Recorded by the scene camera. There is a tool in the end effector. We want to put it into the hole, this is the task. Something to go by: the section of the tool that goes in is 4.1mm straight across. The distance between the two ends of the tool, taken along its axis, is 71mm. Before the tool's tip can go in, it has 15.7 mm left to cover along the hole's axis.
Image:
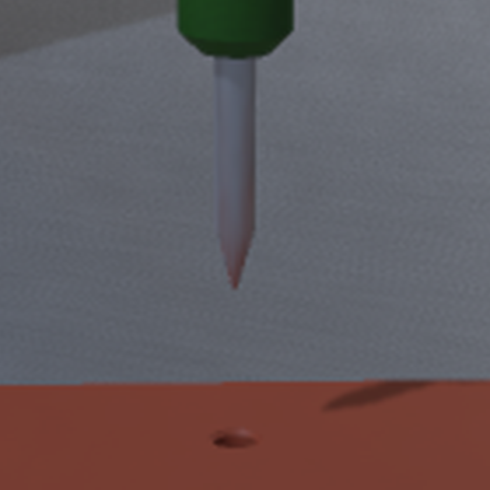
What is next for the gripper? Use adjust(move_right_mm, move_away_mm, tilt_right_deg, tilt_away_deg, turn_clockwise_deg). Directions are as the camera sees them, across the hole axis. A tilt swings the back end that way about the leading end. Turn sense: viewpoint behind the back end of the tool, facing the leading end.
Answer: adjust(0.1, 0.0, 0, 0, 0)
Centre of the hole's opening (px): (235, 438)
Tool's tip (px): (234, 288)
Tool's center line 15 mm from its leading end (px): (234, 136)
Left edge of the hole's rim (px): (213, 438)
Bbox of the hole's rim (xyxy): [213, 430, 257, 445]
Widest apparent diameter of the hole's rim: 44 px
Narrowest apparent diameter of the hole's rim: 15 px
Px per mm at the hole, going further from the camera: 3.4
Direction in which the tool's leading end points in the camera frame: [-0.03, 0.91, 0.42]
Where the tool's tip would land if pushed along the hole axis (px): (234, 438)
